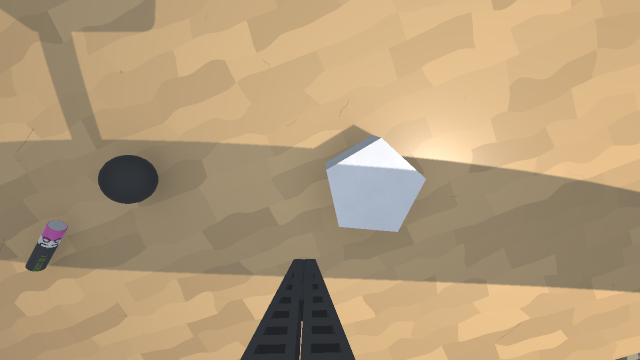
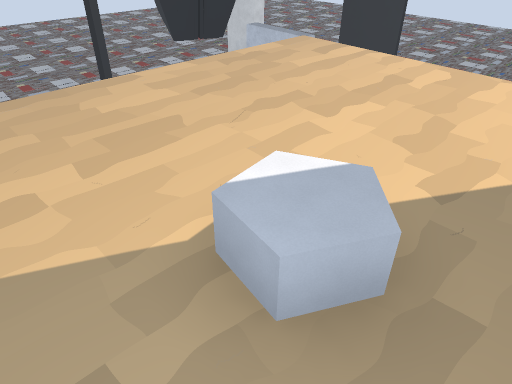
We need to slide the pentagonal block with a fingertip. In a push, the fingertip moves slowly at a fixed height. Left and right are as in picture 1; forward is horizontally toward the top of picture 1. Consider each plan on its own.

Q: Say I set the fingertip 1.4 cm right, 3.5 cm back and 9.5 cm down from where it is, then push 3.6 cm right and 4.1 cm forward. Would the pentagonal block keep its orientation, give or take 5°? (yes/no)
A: no

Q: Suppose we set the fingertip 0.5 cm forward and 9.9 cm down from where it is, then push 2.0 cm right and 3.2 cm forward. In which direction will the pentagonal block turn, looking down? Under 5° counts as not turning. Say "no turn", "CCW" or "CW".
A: CW

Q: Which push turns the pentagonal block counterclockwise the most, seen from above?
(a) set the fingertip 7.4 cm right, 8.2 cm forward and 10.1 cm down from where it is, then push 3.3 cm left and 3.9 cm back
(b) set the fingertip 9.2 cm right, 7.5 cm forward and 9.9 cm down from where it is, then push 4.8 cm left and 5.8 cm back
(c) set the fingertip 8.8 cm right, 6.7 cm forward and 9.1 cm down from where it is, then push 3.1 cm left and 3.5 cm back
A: (a)
